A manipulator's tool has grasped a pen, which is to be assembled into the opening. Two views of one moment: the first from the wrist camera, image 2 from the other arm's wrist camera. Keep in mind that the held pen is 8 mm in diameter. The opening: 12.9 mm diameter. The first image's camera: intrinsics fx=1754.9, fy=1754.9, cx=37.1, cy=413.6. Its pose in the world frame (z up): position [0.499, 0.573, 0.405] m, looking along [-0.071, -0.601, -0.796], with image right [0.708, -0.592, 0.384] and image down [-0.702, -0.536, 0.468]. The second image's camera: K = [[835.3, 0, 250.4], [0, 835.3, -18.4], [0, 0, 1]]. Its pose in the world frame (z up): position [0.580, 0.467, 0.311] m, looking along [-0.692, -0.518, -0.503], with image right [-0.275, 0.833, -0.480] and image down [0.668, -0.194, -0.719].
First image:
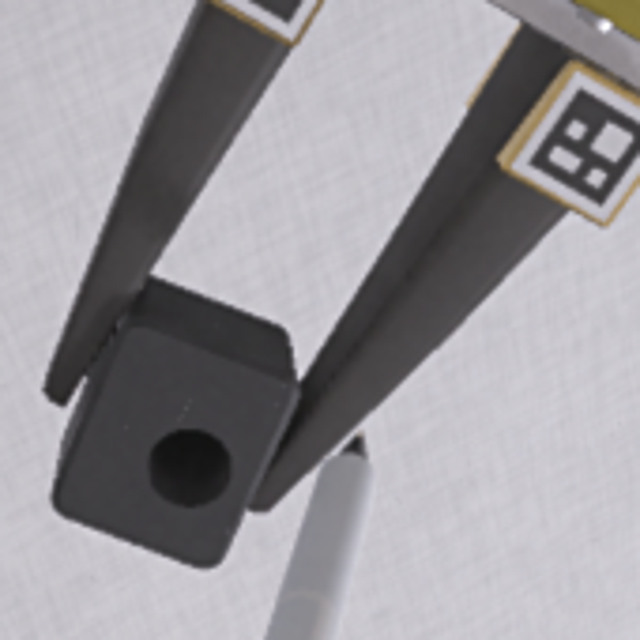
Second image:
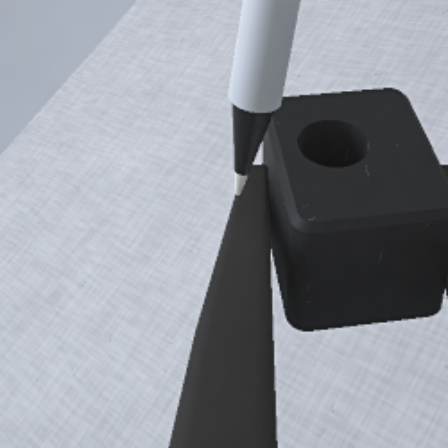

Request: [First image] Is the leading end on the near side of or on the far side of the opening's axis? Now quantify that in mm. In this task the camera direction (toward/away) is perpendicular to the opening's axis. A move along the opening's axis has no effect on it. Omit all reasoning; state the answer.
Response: near side, 5.3 mm

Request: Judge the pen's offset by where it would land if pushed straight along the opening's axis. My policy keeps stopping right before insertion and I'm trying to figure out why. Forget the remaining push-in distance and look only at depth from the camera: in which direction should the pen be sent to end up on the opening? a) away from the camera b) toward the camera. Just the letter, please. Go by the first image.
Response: a

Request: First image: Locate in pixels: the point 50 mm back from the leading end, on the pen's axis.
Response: (314, 591)

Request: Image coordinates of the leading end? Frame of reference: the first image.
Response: (361, 431)

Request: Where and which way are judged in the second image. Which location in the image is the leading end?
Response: (237, 193)

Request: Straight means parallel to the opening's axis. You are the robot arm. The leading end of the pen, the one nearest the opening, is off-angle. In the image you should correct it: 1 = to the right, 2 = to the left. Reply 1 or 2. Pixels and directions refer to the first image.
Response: 2

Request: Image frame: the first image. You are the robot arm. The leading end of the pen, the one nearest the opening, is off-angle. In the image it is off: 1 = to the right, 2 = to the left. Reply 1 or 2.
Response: 1

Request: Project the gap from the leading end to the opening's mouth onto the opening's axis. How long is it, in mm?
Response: 7.0 mm

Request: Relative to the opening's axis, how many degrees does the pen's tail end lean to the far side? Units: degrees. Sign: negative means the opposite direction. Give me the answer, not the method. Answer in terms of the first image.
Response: 1

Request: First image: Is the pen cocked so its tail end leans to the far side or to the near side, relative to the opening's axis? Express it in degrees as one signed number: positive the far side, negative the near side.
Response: 1

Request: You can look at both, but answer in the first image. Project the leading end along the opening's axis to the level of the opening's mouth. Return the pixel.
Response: (357, 415)

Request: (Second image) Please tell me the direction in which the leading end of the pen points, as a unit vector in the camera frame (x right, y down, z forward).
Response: [-0.15, 0.91, 0.38]

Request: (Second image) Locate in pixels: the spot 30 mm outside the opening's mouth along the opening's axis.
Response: (343, 1)

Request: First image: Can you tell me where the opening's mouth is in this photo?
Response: (189, 468)

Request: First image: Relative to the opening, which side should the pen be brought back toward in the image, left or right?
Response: Left

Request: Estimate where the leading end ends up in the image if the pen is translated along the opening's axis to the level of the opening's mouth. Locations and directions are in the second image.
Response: (237, 225)

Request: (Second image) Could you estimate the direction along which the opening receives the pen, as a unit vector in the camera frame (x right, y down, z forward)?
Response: [-0.01, 0.86, 0.51]

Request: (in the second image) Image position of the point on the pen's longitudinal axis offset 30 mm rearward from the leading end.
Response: (268, 20)

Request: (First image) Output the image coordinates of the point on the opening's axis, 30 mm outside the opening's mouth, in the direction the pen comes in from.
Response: (189, 549)

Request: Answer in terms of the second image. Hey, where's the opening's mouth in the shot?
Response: (333, 142)
